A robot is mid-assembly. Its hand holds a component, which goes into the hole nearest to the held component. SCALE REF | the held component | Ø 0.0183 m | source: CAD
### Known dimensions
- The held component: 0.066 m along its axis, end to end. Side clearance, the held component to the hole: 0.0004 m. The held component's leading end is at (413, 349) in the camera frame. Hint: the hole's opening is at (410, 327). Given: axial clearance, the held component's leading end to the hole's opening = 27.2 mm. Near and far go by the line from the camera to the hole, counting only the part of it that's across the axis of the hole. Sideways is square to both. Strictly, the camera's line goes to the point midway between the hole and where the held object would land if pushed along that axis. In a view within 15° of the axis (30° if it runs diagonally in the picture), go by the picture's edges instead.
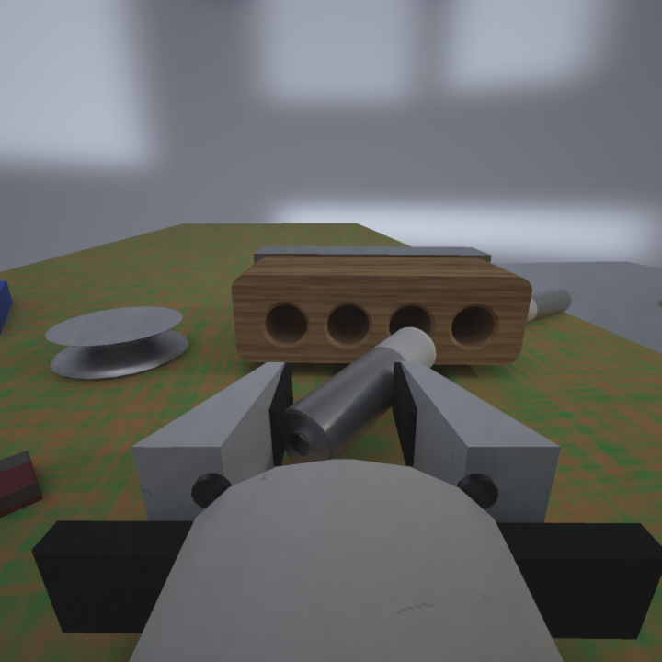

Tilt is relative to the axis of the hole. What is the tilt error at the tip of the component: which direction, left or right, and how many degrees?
Right, 31°

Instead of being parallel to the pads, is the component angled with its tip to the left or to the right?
right

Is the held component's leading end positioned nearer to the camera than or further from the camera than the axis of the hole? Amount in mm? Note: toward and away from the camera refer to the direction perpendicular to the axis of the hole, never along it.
nearer, 2.4 mm

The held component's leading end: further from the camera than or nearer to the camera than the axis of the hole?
nearer
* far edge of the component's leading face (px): (420, 371)
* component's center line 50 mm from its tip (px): (337, 413)
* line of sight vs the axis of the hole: 22 deg
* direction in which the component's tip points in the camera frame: [0.59, -0.32, 0.75]
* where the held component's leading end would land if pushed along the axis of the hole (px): (402, 325)
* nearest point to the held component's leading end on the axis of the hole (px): (423, 351)
